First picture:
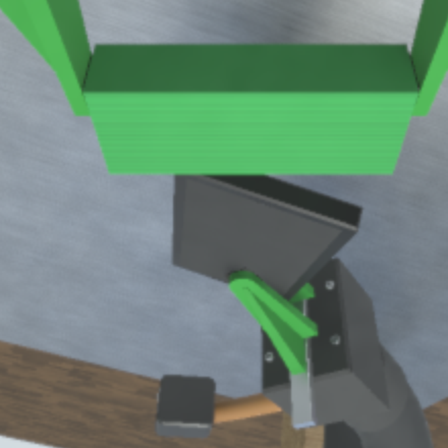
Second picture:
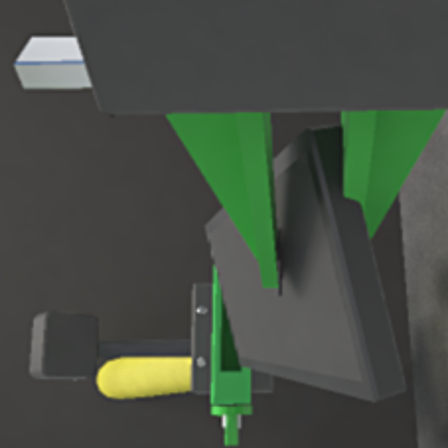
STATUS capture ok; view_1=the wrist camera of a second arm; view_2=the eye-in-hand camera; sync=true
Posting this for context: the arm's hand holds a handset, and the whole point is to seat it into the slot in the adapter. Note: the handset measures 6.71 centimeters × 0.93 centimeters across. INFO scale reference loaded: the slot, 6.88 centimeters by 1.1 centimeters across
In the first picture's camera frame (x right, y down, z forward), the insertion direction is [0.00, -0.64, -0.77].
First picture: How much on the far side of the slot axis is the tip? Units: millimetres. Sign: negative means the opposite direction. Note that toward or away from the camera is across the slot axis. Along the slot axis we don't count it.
0

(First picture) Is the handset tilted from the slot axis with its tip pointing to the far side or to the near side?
near side

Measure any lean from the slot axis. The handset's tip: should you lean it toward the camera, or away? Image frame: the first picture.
away

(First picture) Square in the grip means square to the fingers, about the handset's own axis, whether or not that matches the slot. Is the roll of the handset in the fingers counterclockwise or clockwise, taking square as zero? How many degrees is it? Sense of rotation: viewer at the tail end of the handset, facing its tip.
14 degrees counterclockwise

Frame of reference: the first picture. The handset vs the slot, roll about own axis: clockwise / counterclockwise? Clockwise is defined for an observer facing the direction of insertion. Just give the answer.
counterclockwise

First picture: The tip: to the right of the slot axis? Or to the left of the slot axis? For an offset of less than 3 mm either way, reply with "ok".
ok

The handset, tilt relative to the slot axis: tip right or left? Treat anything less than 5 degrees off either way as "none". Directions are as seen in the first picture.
right

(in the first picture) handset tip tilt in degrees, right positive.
8
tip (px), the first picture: [269, 187]
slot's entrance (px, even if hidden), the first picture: [269, 152]
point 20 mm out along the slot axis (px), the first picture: [267, 187]
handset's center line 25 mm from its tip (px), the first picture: [259, 210]
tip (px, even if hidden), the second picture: [231, 294]
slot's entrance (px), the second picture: [231, 303]
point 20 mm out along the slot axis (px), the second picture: [231, 295]
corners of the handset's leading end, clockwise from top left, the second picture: [206, 227], [221, 224], [256, 358], [241, 363]
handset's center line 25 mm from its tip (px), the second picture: [244, 290]
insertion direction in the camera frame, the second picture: [-0.13, 0.18, 0.98]
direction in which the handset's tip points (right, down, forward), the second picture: [-0.35, 0.05, 0.94]
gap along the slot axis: 20 mm
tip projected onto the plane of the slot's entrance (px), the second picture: [232, 301]
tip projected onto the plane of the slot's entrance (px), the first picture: [271, 152]

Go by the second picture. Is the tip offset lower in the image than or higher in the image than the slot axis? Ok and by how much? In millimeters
1 mm higher
